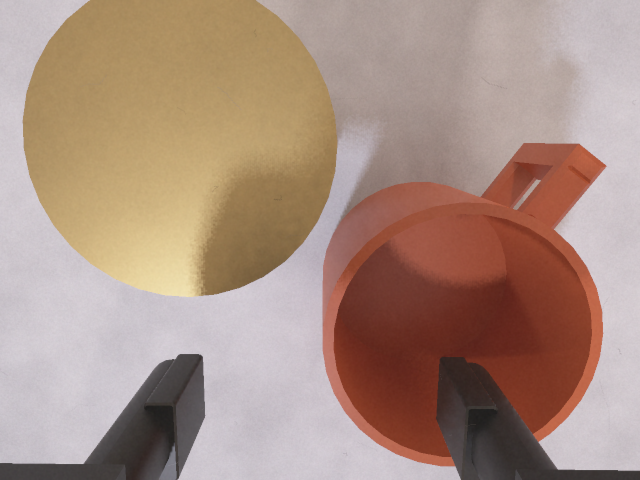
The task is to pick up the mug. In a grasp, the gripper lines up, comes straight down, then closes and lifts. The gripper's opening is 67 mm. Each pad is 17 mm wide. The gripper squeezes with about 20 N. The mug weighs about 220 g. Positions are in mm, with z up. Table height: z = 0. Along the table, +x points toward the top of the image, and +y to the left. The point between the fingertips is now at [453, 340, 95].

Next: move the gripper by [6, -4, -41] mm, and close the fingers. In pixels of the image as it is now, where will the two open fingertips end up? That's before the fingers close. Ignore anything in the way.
[240, 318] and [424, 320]

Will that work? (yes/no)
yes

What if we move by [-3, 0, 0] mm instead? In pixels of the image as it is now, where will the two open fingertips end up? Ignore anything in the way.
[204, 394] and [437, 397]

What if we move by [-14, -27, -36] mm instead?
[303, 375] and [488, 377]

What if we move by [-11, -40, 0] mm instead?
[341, 421] and [572, 424]

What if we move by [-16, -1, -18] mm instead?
[223, 404] and [426, 406]

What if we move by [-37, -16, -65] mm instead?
[280, 395] and [437, 397]

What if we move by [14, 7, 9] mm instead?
[168, 352] and [420, 355]
